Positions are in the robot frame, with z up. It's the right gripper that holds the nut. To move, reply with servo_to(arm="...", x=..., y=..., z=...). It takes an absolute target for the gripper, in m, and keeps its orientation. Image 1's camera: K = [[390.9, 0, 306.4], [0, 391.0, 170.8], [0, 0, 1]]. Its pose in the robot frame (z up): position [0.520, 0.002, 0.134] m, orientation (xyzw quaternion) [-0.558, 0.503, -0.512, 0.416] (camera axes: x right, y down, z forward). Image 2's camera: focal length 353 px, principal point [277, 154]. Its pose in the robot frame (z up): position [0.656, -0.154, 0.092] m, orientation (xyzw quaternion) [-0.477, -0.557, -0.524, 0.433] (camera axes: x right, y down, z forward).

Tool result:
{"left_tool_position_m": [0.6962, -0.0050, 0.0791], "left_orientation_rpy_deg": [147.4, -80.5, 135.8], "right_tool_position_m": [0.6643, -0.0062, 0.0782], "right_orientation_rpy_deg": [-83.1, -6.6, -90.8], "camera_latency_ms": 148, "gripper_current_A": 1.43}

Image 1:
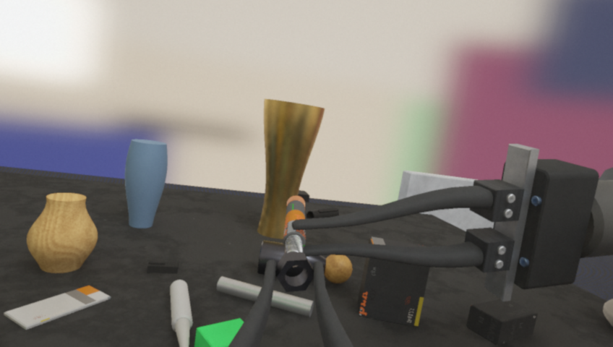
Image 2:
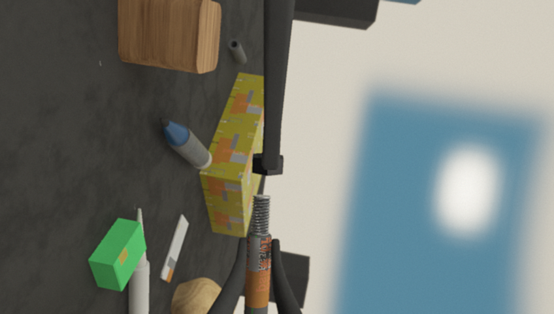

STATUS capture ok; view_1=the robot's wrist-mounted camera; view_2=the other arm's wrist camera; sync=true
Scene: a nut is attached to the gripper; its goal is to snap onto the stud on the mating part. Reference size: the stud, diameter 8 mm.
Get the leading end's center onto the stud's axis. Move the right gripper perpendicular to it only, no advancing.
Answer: servo_to(arm="right", x=0.6645, y=-0.0063, z=0.0764)
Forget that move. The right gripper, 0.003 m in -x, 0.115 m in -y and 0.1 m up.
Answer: servo_to(arm="right", x=0.6613, y=-0.1212, z=0.1782)
